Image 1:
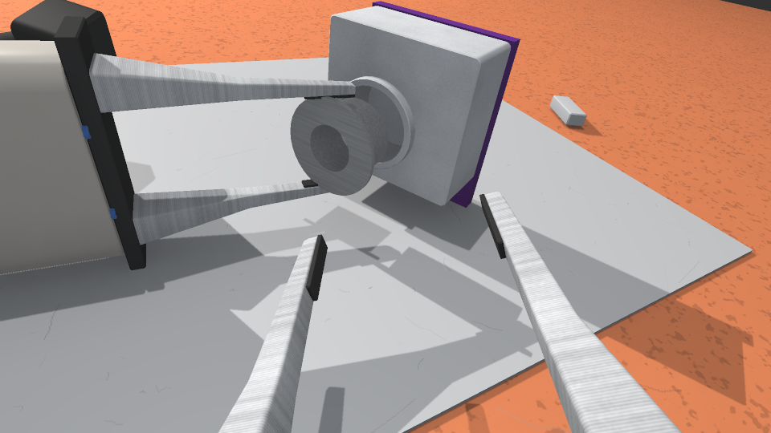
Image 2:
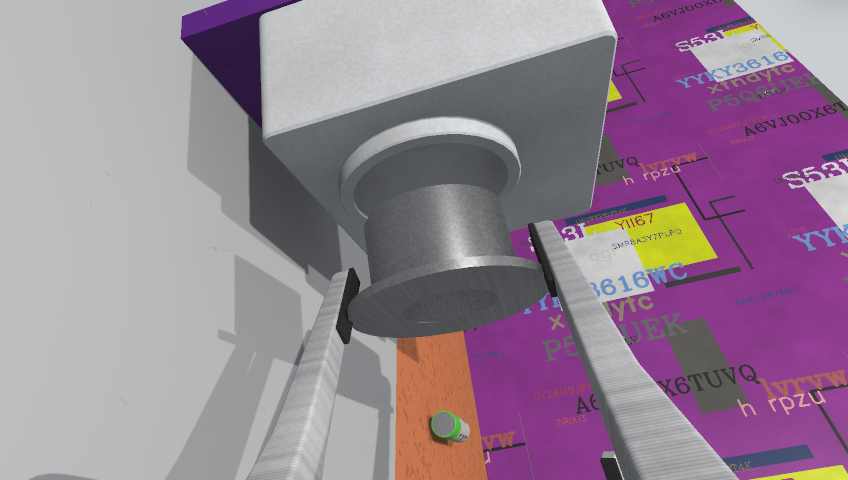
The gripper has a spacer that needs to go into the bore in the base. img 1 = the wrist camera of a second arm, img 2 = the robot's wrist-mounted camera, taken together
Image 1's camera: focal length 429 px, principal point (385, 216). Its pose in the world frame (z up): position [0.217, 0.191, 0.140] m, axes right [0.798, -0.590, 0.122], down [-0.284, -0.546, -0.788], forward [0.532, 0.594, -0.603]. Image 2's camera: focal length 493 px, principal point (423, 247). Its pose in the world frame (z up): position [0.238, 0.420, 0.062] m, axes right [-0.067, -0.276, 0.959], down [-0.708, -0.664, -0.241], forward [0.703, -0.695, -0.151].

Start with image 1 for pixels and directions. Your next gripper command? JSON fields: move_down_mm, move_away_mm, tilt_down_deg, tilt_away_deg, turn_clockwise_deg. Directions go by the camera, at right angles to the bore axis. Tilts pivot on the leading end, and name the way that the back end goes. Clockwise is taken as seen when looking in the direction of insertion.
{"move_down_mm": -0.3, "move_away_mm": -1.0, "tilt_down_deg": 0, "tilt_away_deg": 0, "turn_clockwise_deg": 0}
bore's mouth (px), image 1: (369, 126)
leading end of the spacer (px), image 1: (358, 133)
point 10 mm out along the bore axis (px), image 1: (357, 132)
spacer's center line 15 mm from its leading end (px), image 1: (338, 143)
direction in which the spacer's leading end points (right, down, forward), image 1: [0.54, -0.45, 0.71]
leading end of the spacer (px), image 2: (433, 222)
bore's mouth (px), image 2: (431, 191)
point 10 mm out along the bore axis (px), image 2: (438, 226)
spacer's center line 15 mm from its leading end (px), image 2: (444, 279)
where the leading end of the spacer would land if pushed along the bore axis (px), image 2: (427, 191)
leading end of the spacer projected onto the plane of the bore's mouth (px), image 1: (368, 127)
